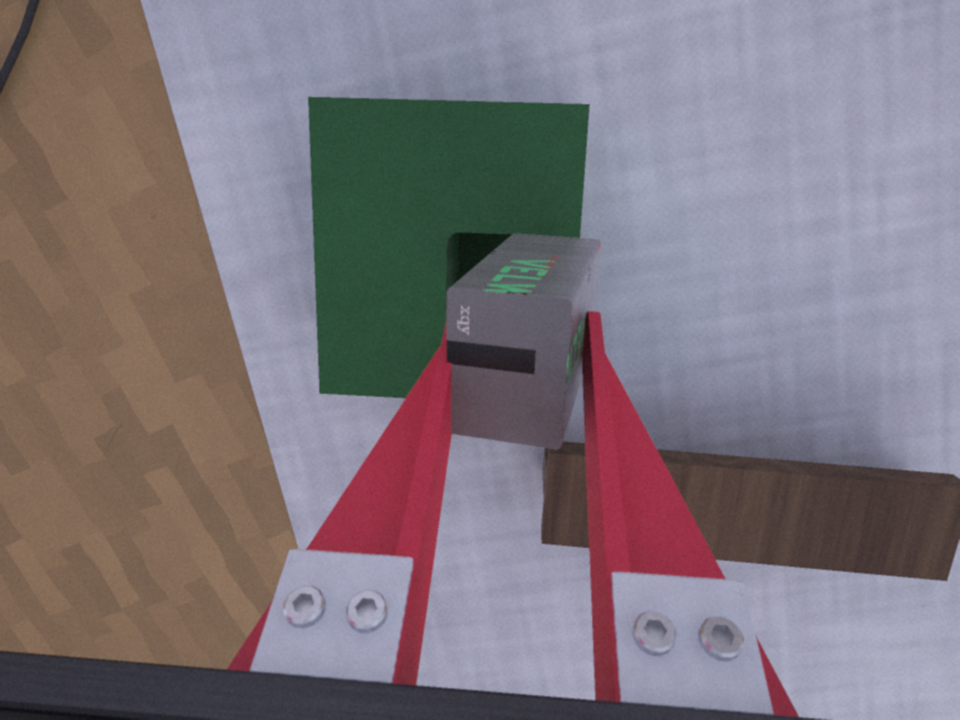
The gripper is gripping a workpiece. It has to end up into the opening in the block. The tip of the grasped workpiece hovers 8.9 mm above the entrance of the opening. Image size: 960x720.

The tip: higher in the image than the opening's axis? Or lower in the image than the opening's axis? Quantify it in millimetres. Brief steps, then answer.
Tip at x=551, y=293, opening at x=494, y=296
Gap along the axis ≈ 8.9 mm
Pushed straight in, it lands at x=550, y=287
Its miss has a component of 9.8 px toward the top of the picture
Scale that way ≈ 3.72 px/mm
Offset = 9.8 / 3.72 = 2.6 mm
Answer: Higher, 2.6 mm
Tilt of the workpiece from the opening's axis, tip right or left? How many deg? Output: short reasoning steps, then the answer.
Tip at x=551, y=293
50 mm back along its center line: x=508, y=364
If it were straight, that would be at x=560, y=342
The difference has a component of 51.1 px left
At about 5.54 px/mm, that's 51.1 / 5.54 = 9.2 mm
Its tail end leans asin(9.2 / 50) = 11° that way, so its tip points right
Answer: Right, 11 degrees
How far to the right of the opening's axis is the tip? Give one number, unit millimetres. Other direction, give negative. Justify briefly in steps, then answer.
Tip at x=551, y=293, opening at x=494, y=296
Gap along the axis ≈ 8.9 mm
Pushed straight in, it lands at x=550, y=287
Its miss has a component of 55.7 px right
Scale that way ≈ 3.76 px/mm
Offset = 55.7 / 3.76 = 14.8 mm
Answer: 14.8
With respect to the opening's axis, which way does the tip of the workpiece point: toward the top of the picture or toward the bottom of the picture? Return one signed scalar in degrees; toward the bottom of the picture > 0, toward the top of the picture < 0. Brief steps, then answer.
Tip at x=551, y=293
50 mm back along its center line: x=508, y=364
If it were straight, that would be at x=560, y=342
The difference has a component of 24.5 px toward the bottom of the picture
At about 5.33 px/mm, that's 24.5 / 5.33 = 4.6 mm
Its tail end leans asin(4.6 / 50) = 5° that way, so its tip points toward the top of the picture
Answer: -5
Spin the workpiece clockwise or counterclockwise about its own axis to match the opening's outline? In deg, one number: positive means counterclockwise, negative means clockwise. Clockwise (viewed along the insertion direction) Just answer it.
0
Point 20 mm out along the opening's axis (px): x=490, y=311
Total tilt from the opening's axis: 12 degrees
